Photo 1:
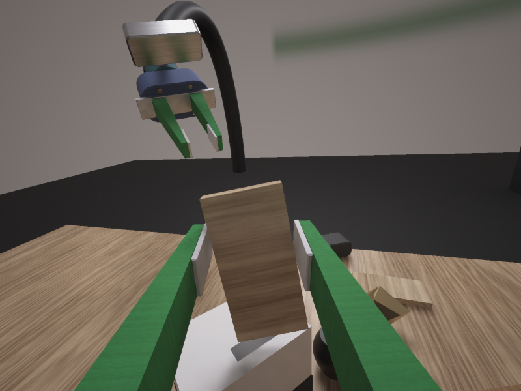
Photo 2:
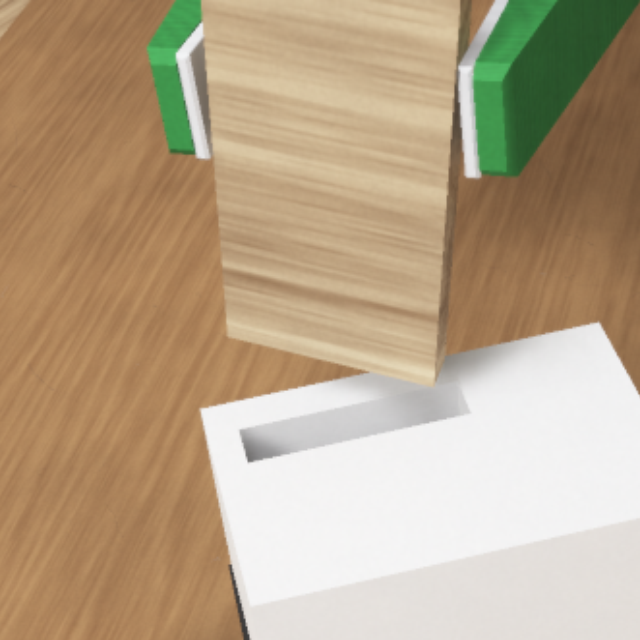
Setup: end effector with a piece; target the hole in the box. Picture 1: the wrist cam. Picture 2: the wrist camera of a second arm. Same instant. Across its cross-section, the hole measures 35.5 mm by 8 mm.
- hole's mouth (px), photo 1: (264, 335)
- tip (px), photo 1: (272, 331)
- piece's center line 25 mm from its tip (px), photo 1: (262, 285)
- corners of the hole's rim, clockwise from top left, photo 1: (229, 348), (286, 313), (295, 322), (237, 361)
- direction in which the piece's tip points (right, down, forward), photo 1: [0.20, 0.95, 0.23]
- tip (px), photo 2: (335, 349)
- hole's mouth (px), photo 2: (354, 421)
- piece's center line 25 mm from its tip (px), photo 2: (335, 228)
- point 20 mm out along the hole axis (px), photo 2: (343, 320)
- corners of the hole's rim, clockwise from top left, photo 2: (238, 429), (457, 381), (471, 413), (247, 463)
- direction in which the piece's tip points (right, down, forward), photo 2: [0.01, 0.59, 0.81]
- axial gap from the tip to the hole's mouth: 9.0 mm
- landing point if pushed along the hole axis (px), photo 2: (340, 392)
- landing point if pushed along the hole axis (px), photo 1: (273, 345)
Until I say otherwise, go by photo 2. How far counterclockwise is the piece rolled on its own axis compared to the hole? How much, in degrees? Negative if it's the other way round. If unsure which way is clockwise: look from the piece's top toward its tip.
-32
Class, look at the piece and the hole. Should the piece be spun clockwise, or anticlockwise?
anticlockwise
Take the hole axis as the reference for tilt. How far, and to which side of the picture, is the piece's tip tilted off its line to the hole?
4° to the left
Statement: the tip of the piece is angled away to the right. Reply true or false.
false
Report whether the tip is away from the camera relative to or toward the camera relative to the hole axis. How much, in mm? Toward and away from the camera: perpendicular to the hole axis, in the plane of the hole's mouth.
7.1 mm away
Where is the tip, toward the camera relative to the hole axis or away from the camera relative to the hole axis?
away
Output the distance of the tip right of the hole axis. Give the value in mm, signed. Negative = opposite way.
-1.6
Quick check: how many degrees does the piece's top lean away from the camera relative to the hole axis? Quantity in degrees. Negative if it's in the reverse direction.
-8
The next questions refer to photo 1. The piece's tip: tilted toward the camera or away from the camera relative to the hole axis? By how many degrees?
6° toward
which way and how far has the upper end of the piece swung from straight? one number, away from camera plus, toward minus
+6°
